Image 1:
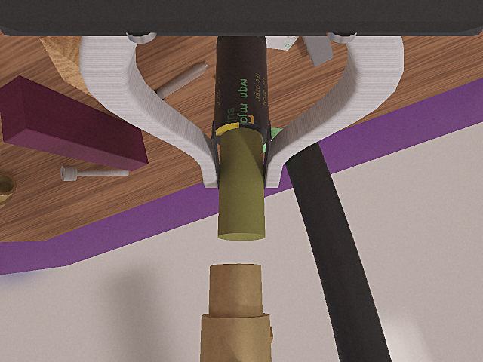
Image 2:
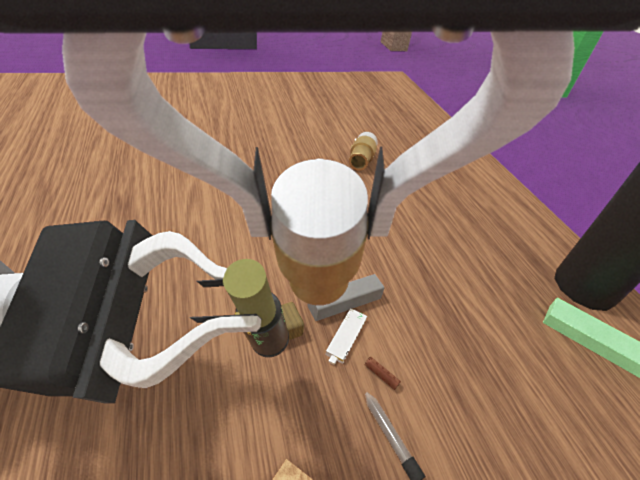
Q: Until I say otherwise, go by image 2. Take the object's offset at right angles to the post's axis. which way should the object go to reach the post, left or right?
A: left
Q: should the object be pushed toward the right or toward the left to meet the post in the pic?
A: toward the left
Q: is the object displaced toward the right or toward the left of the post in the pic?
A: toward the right
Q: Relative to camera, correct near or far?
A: Far
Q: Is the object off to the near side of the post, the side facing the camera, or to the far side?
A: near
